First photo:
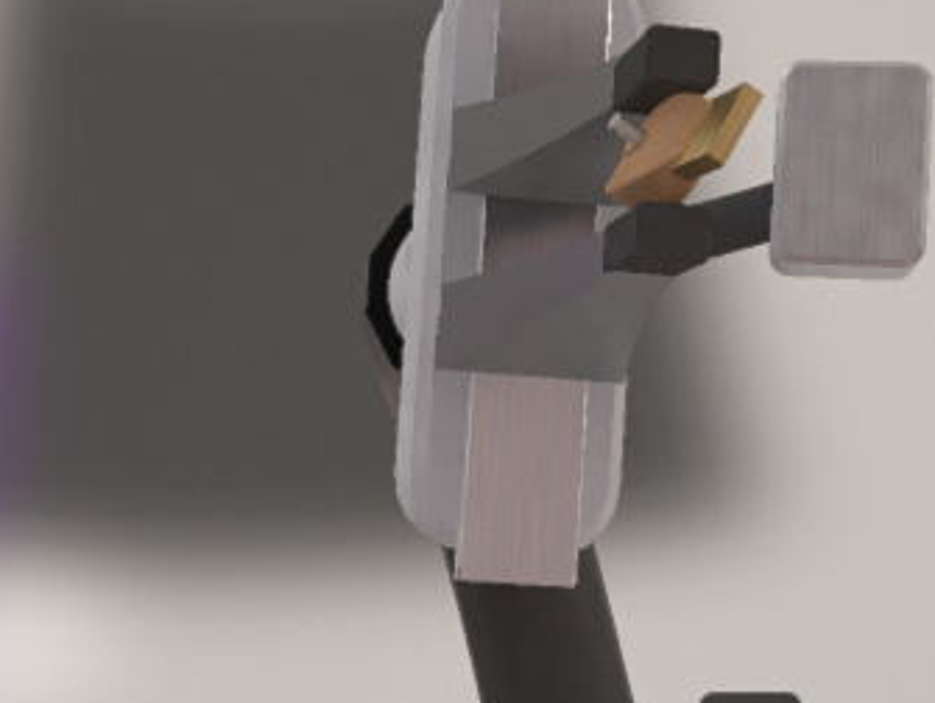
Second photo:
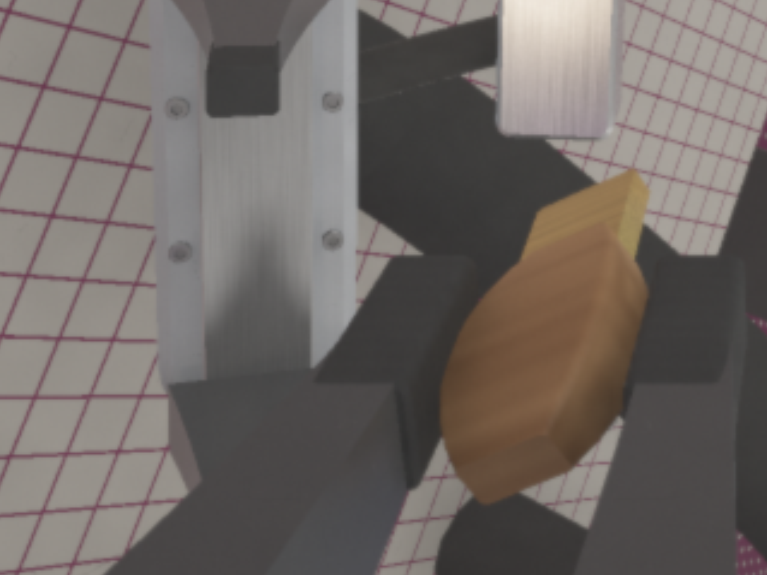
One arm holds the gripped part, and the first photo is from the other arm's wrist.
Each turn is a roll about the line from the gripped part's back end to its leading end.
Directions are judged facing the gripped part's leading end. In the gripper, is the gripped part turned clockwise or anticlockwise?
Clockwise

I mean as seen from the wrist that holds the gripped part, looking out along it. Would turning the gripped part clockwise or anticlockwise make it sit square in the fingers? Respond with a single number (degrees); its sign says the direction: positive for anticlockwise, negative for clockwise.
-27.2

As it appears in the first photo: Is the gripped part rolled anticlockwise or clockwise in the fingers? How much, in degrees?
27.2° clockwise

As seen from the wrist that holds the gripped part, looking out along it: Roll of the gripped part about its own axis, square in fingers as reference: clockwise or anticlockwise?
Anticlockwise
